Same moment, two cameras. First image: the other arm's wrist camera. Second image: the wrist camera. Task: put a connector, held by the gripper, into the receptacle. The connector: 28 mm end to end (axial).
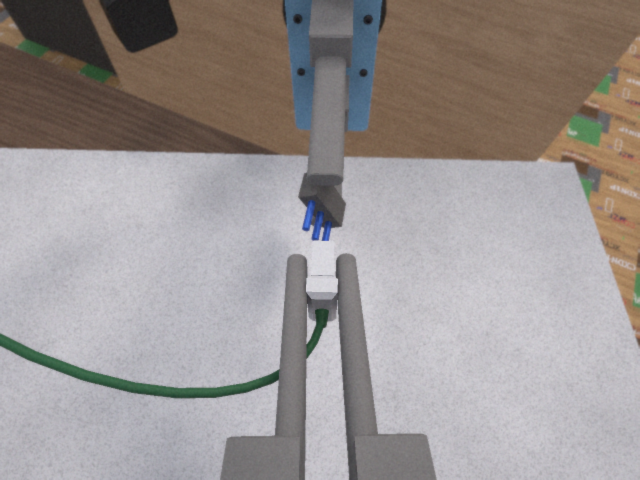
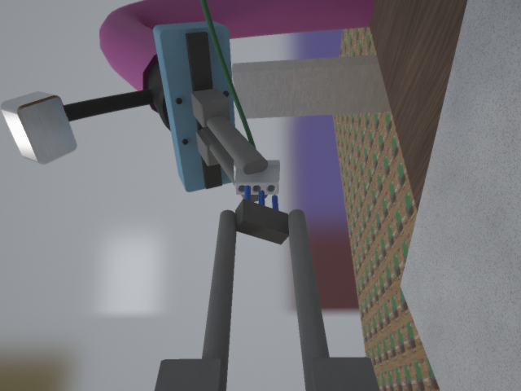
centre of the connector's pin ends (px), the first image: (314, 239)
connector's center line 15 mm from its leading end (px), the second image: (262, 213)

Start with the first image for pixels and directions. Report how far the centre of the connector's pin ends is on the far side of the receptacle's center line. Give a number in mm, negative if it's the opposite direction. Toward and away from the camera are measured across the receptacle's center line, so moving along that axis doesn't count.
+2.5

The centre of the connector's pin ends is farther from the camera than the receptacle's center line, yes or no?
yes
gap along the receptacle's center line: 8.7 mm
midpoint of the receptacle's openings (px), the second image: (256, 189)
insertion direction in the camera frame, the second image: [-0.01, -0.59, 0.80]
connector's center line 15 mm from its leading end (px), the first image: (321, 210)
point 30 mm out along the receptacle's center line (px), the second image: (257, 224)
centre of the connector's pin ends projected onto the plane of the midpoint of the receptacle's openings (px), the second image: (261, 183)
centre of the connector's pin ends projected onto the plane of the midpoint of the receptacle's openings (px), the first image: (314, 257)
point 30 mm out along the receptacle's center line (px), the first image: (325, 195)

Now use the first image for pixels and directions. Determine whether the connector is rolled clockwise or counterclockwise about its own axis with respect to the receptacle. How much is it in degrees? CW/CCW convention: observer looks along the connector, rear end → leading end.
27 deg clockwise

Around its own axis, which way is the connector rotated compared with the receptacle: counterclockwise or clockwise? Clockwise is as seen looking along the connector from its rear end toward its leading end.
clockwise
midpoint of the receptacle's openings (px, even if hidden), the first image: (323, 255)
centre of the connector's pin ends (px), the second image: (261, 192)

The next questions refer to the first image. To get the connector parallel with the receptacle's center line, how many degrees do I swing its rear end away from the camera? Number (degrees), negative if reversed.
0

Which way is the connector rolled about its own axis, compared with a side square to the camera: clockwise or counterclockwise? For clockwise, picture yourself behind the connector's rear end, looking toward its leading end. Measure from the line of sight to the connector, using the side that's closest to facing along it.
clockwise

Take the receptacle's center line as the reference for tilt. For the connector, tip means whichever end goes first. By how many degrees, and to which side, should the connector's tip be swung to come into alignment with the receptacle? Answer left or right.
8 degrees, right

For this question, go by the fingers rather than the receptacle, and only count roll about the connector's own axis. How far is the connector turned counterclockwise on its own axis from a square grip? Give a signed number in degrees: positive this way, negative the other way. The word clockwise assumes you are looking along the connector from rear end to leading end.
-27

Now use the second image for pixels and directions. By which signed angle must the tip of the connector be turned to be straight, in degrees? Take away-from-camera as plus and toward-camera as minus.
+8°

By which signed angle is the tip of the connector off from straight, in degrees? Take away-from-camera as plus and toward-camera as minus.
-8°
